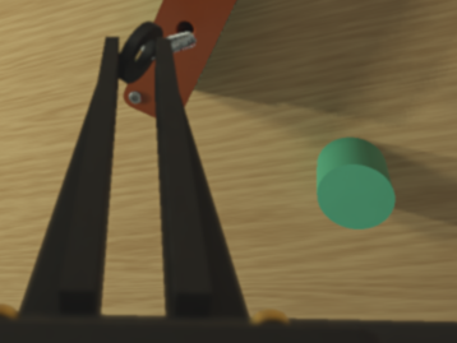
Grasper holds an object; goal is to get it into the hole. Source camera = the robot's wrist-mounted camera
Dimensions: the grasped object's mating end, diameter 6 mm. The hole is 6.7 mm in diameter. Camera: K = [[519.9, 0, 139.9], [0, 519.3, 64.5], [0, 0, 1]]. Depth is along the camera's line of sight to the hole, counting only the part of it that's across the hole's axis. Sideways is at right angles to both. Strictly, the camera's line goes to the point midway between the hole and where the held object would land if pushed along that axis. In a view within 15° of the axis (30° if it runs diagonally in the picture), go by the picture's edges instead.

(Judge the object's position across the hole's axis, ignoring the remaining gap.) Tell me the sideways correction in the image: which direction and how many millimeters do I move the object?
Left, 2.8 mm
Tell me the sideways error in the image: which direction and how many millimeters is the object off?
Right, 2.8 mm
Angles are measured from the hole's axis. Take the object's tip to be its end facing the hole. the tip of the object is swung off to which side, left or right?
right
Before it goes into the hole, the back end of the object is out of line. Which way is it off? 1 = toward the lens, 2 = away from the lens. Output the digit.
1
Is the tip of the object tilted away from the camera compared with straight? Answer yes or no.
yes
